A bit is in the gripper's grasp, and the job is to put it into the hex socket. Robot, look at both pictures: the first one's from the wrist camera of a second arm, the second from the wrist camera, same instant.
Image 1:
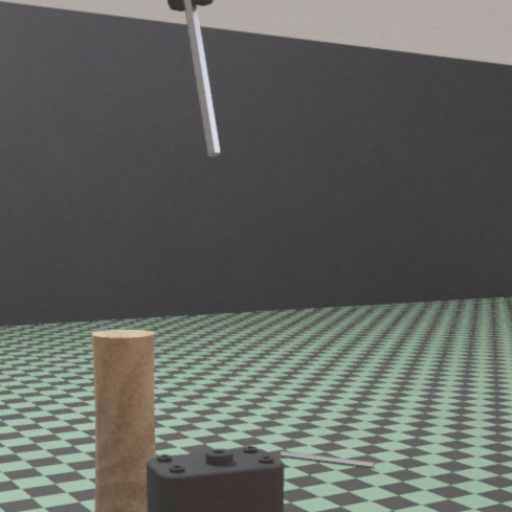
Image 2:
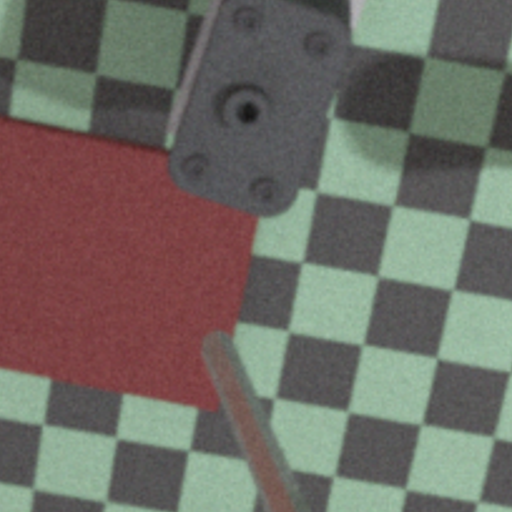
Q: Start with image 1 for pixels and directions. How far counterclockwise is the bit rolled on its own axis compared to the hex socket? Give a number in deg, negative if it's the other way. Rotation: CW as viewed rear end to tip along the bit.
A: 20
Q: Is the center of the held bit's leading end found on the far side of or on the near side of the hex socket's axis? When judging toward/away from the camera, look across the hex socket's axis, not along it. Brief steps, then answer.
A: Image 1: tip at (214, 154), hex socket at (219, 451)
Image 2: tip at (215, 343), hex socket at (246, 112)
Let g be the gap along the axis, d the offset away from image 1's camera, and s the offset to the right in image 1
s ≈ -1.2 mm
In image 1 it looks 84.4 mm out along the axis: 0.97 g + 0.25 d = 84.4
In image 2 it looks 2.2 mm across the axis (right is positive): 0.9 d - 0.44 s = 2.2
Solving: g = 86.5 mm, d = 1.9 mm
Final answer: Far side
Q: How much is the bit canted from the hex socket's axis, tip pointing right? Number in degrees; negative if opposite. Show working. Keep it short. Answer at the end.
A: Tip at (214, 154)
30 mm back along its center line: (197, 53)
If it were straight, that would be at (213, 44)
The difference has a component of 16.2 px left
At about 3.54 px/mm, that's 16.2 / 3.54 = 4.6 mm
Its rear end leans asin(4.6 / 30) = 9° that way, so its tip points right
Final answer: 9
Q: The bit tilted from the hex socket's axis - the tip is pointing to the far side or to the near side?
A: Near side
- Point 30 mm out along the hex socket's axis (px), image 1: (219, 352)
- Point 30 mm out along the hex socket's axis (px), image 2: (233, 171)
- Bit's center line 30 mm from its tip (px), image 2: (281, 497)
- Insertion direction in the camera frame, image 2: [0.02, -0.27, 0.96]
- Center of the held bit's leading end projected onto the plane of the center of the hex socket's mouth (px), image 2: (259, 114)
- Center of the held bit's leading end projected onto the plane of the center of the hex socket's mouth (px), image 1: (215, 450)
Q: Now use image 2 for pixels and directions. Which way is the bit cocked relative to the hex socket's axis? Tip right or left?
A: Left
